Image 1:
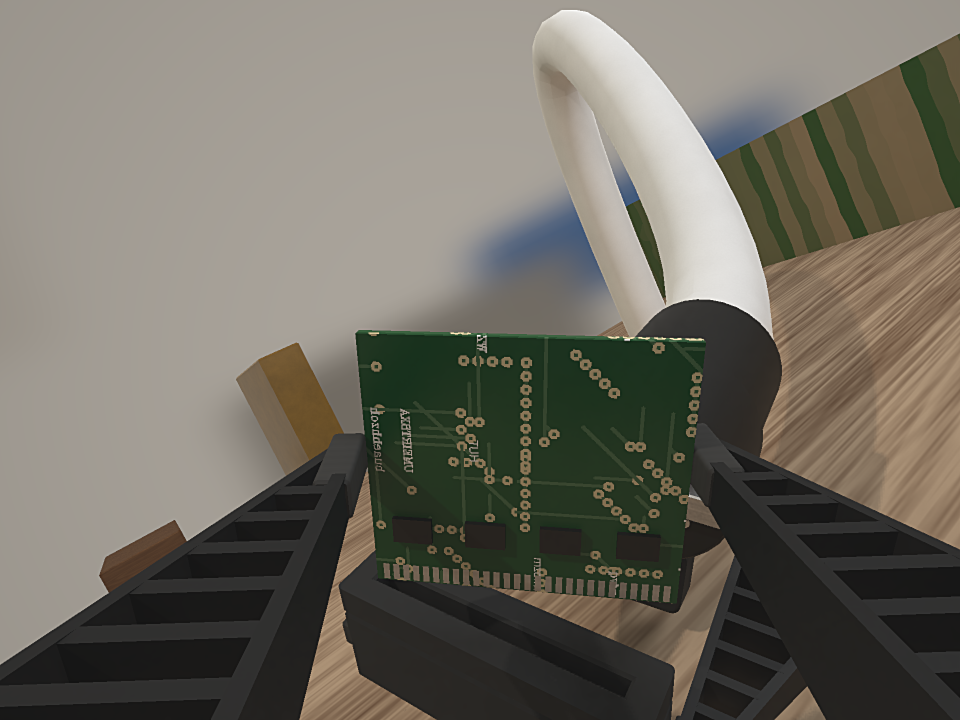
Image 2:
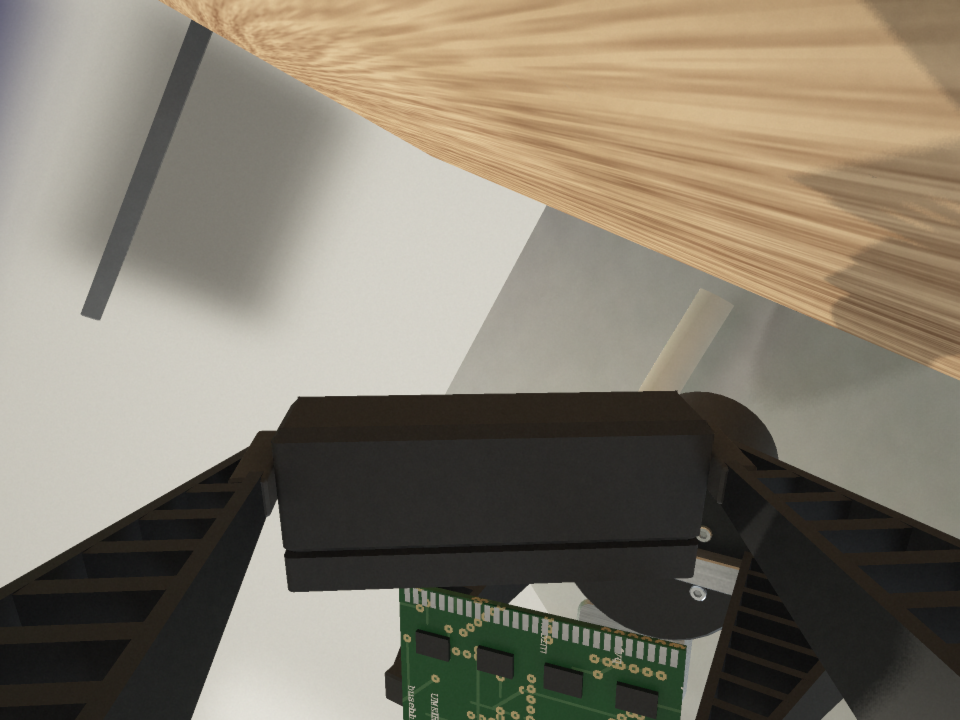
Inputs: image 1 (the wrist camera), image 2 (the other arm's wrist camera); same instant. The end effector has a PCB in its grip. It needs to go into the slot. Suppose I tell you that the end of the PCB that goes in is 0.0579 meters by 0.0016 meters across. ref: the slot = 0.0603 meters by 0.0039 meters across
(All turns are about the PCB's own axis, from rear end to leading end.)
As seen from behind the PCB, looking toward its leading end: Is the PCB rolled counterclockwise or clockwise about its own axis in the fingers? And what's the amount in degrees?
10 degrees clockwise

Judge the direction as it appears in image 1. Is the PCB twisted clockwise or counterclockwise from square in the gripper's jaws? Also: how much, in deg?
10 degrees clockwise

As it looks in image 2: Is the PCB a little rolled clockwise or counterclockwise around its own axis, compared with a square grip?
Counterclockwise

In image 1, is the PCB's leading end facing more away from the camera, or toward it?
Away

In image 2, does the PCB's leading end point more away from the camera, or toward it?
Toward

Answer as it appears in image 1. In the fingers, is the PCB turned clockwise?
Yes
